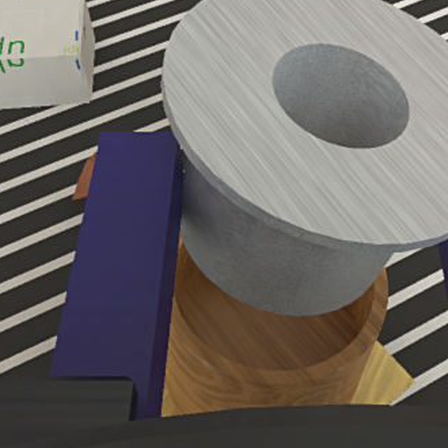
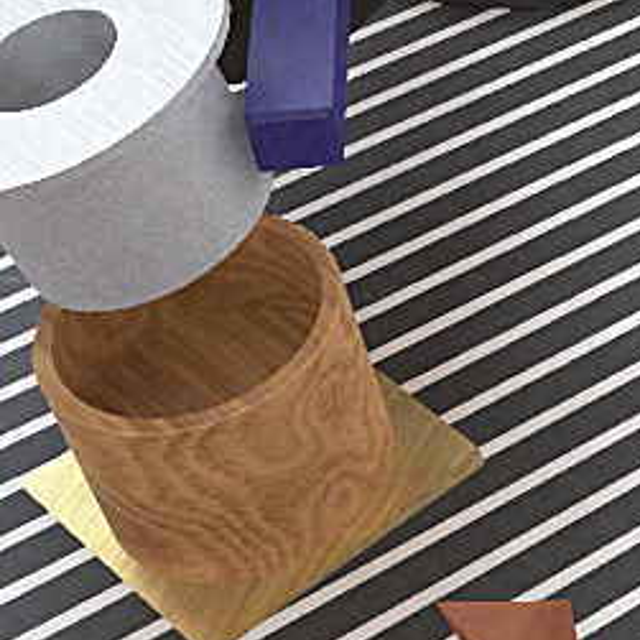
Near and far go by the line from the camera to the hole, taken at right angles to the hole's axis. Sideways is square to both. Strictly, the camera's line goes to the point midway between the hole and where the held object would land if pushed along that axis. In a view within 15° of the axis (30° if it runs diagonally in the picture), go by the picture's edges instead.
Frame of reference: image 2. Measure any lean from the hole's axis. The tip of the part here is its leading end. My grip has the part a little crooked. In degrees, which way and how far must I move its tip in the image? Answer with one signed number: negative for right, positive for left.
9°
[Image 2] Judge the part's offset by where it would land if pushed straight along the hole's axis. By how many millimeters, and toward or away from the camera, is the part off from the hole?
1.3 mm away from the camera.
